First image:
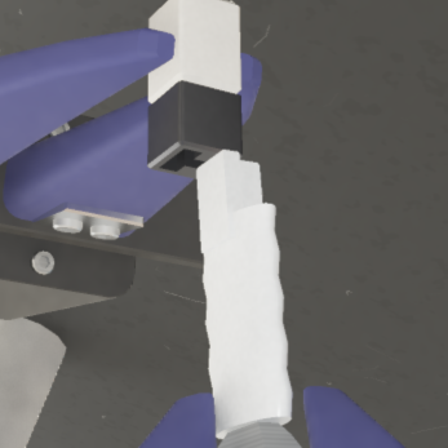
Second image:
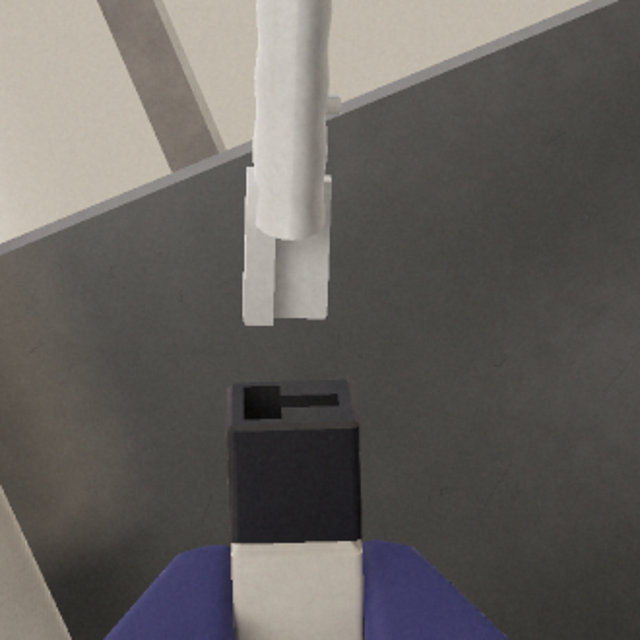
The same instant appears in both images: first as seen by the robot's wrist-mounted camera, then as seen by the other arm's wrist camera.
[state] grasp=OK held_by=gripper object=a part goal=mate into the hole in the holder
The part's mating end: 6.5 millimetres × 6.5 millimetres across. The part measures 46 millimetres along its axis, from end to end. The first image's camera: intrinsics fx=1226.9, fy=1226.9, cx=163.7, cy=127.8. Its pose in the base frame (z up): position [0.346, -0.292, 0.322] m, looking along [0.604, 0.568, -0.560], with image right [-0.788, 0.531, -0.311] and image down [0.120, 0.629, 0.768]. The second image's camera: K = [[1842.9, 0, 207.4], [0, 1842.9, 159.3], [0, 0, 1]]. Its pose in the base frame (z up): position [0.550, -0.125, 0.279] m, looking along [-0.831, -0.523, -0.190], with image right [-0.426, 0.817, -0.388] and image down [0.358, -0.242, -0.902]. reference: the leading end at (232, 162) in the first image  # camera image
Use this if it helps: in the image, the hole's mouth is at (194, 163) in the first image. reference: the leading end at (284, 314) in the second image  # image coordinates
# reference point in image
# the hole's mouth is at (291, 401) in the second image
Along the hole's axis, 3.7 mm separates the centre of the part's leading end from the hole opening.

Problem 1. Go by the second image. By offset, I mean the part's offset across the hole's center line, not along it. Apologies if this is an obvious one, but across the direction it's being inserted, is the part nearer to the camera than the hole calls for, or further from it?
further
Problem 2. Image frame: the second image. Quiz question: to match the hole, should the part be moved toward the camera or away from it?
Toward it
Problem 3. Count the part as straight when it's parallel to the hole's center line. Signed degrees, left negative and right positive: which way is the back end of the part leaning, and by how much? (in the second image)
+3°
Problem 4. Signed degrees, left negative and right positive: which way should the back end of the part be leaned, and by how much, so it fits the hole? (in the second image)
-3°
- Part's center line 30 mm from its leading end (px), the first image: (250, 405)
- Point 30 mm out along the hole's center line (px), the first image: (195, 390)
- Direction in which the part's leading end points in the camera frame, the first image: [-0.05, -0.91, 0.41]
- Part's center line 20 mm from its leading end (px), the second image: (292, 63)
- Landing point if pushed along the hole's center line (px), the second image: (286, 358)
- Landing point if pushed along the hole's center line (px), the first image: (231, 135)
